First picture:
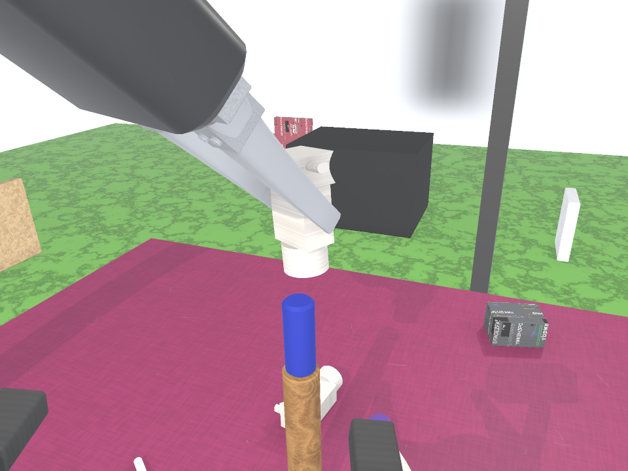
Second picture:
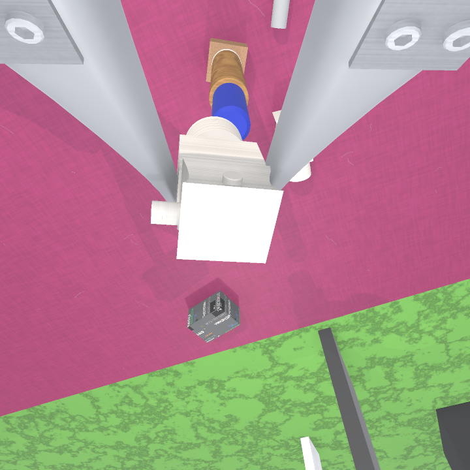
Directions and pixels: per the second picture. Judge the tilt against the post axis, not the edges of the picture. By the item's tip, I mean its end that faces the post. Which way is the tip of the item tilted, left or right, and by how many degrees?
Left, 4.6 degrees

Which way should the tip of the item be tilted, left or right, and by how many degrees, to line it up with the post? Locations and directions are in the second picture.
Right, 4.6 degrees

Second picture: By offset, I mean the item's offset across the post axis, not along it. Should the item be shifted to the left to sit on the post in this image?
No
